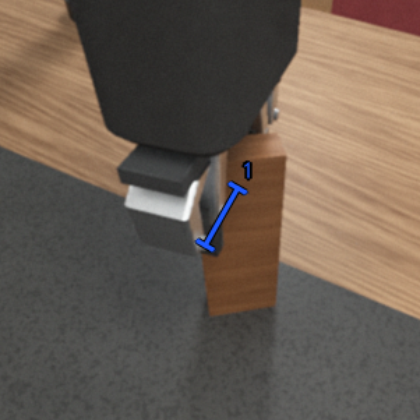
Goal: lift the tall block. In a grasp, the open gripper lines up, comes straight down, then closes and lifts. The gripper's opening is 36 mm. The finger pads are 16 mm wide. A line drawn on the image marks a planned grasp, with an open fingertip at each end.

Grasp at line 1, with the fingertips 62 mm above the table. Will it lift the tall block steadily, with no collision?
Yes.
